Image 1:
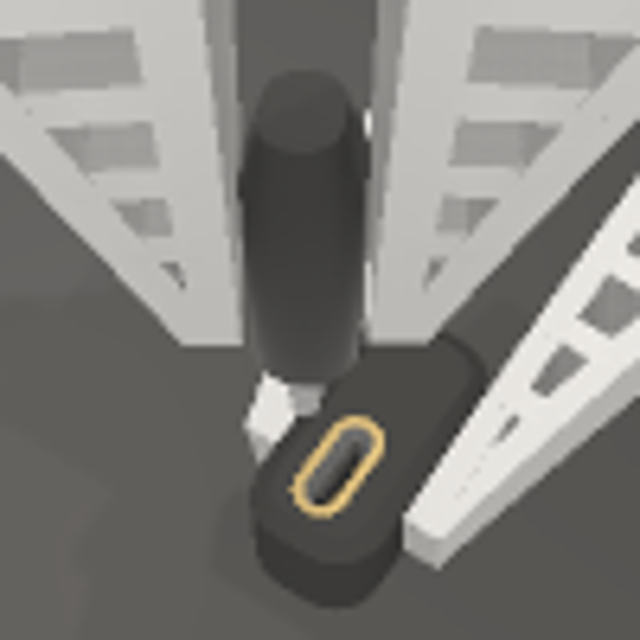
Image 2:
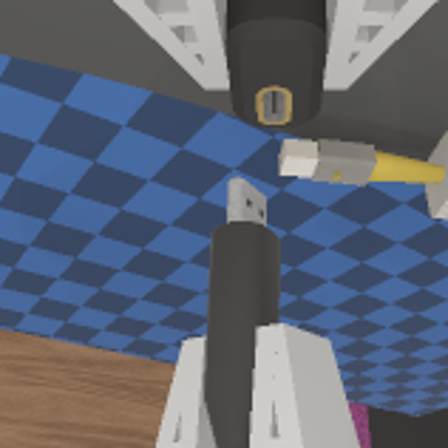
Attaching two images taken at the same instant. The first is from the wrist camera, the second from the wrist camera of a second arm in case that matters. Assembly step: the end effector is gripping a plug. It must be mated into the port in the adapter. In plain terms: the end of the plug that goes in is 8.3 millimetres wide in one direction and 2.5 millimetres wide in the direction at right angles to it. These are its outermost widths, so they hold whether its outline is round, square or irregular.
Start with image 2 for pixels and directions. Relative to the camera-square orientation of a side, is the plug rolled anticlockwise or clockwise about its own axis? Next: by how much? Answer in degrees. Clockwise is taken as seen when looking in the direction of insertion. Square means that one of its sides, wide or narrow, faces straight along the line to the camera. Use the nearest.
anticlockwise, 30 degrees
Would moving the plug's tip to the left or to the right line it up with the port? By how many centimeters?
right, 0.36 cm
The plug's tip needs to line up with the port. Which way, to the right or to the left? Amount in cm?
right, 0.36 cm
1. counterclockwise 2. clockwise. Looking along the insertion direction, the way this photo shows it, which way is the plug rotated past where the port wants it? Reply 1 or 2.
1
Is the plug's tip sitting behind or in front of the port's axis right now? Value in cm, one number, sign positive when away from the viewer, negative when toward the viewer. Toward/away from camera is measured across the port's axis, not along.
-0.06
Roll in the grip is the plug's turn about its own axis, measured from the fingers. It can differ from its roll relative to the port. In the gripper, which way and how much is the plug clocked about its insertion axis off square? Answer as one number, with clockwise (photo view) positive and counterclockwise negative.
7°
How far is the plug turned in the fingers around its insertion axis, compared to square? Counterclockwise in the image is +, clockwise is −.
-7°
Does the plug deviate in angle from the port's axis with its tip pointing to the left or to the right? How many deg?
right, 1 degree
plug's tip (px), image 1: (309, 372)
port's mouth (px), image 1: (338, 465)
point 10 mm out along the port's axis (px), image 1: (340, 420)
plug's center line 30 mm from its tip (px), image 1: (304, 163)
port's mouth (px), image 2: (274, 106)
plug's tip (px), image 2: (248, 189)
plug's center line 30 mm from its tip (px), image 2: (241, 402)
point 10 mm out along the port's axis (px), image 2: (274, 164)
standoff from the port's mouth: 1.43 cm
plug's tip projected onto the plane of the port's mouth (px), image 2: (249, 104)
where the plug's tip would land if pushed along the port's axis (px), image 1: (309, 440)
